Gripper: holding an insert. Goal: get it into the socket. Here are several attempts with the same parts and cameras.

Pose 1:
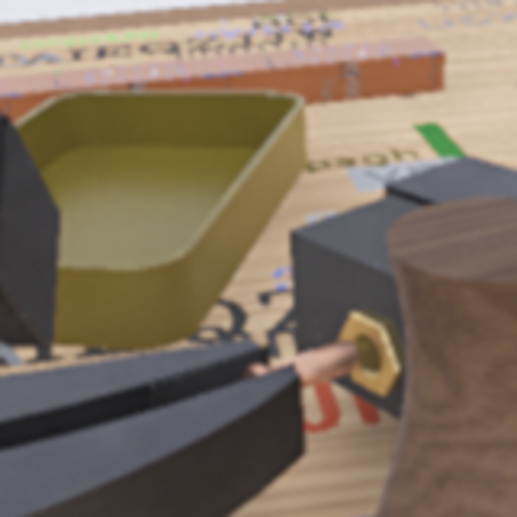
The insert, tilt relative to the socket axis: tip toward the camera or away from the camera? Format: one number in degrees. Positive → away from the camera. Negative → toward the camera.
-4

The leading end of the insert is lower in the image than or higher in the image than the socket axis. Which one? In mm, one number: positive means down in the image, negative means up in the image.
-1

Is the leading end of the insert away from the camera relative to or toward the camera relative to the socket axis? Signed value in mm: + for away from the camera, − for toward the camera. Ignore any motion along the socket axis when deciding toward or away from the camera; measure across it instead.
1

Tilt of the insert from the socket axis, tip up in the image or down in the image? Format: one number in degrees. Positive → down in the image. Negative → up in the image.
3
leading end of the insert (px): (350, 354)
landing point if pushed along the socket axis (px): (362, 349)

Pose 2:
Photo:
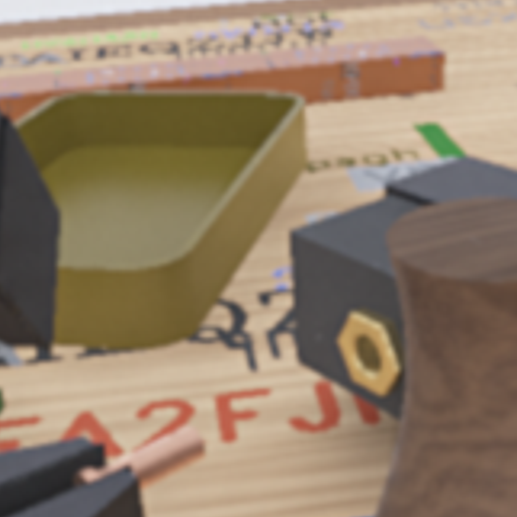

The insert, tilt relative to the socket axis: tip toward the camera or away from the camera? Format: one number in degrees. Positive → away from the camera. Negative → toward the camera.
0

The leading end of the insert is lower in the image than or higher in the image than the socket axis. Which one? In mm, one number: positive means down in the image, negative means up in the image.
2

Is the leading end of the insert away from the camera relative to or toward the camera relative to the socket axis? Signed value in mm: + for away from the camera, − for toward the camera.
-1

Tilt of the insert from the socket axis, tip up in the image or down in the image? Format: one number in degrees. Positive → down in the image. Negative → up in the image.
-2
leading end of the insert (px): (195, 442)
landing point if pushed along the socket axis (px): (371, 361)

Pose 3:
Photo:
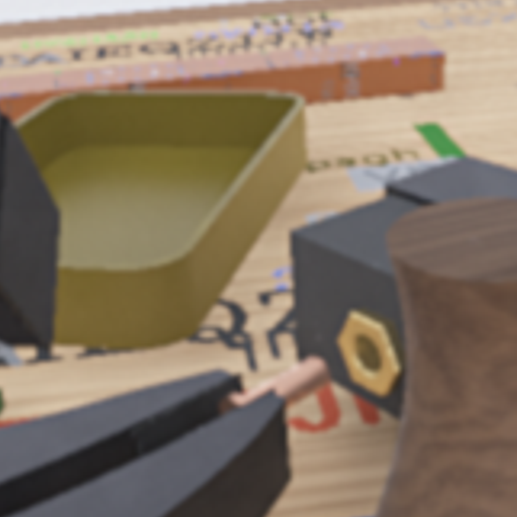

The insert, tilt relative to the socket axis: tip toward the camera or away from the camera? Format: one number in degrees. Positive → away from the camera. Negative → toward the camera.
6

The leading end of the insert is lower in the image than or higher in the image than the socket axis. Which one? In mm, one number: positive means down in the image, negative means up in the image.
-1

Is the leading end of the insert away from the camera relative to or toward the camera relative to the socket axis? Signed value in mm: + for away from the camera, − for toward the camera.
2

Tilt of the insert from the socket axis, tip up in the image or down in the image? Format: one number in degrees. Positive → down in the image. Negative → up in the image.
-4
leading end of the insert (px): (318, 372)
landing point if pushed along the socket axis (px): (360, 353)

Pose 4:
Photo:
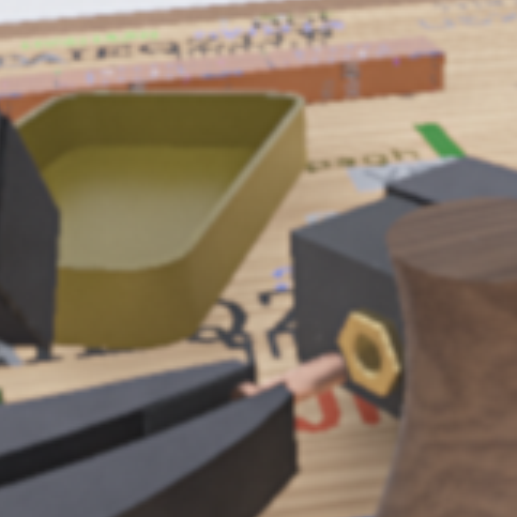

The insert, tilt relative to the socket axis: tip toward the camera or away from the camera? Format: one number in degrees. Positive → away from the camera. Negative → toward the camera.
0

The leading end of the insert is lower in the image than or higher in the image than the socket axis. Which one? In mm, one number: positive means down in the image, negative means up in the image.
0

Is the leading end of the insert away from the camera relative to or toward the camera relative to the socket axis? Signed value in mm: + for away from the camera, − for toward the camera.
0

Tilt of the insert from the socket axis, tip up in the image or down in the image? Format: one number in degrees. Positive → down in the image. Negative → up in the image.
0
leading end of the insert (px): (336, 368)
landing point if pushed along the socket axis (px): (366, 355)

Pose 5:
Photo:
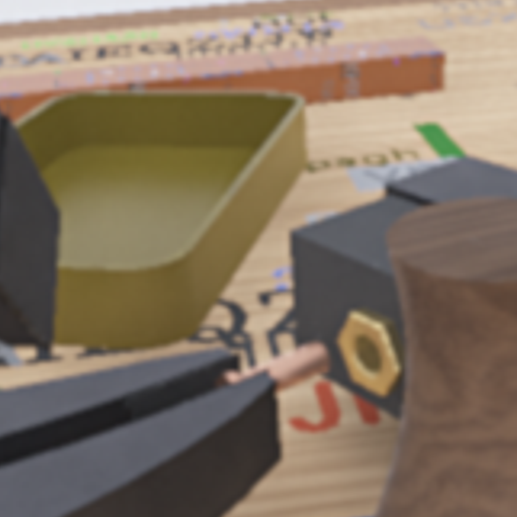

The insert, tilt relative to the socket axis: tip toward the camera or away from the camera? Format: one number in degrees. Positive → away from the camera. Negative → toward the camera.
0

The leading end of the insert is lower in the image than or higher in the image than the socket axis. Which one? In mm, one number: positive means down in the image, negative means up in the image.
-3

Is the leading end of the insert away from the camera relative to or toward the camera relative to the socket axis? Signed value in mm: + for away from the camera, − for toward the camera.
5

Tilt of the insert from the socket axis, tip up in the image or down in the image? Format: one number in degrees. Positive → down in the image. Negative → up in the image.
0
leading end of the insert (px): (319, 357)
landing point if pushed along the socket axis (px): (345, 346)

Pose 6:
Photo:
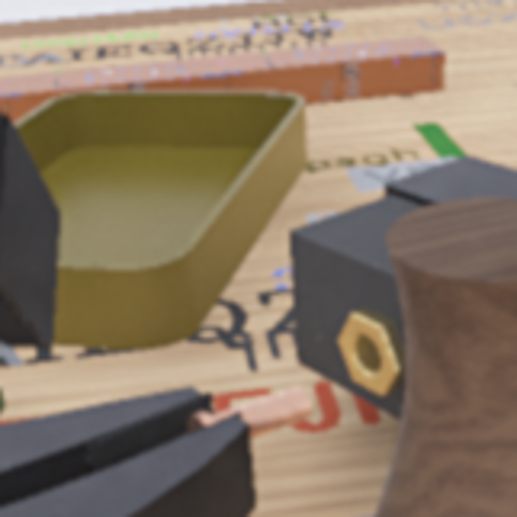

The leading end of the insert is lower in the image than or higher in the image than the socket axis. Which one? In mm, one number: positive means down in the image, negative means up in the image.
3

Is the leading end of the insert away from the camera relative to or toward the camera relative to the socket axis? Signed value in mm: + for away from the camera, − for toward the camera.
-4

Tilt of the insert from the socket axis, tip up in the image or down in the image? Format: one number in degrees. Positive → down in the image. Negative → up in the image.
5
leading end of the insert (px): (301, 403)
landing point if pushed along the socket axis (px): (382, 365)

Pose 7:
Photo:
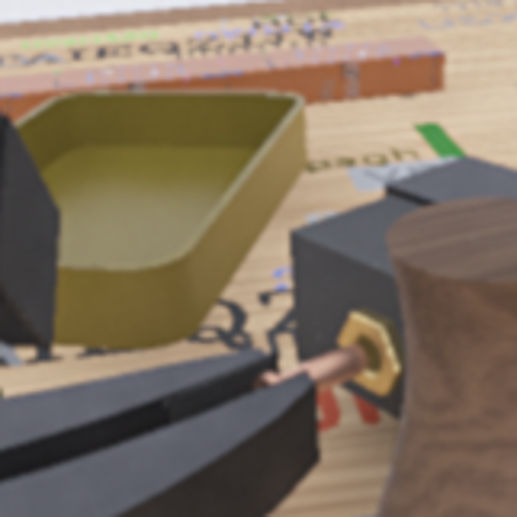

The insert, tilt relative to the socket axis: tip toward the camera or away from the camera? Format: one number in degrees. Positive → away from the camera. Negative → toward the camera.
0

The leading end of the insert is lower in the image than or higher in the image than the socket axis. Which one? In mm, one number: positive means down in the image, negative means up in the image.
0

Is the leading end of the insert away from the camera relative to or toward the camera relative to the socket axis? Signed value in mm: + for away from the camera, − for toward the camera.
0

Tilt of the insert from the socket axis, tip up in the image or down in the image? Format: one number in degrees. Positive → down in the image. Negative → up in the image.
0
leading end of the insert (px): (356, 358)
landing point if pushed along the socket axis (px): (366, 353)

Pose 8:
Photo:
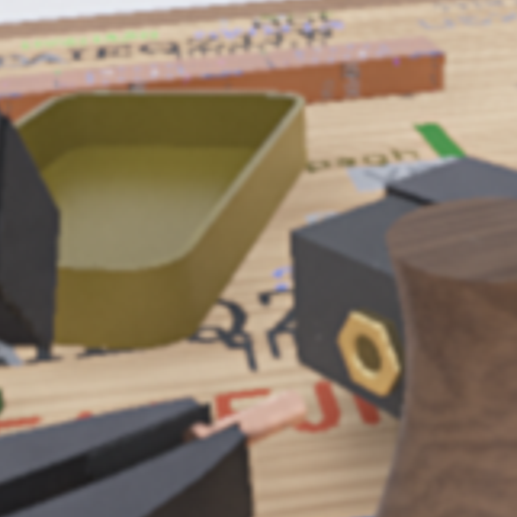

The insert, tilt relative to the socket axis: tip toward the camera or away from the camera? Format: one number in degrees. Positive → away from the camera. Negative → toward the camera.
0

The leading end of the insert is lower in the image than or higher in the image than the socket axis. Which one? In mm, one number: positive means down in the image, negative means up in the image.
3

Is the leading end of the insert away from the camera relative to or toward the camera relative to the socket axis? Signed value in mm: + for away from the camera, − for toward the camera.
-2

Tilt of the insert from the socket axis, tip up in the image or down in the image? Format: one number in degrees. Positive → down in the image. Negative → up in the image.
0
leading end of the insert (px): (295, 406)
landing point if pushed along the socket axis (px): (378, 367)
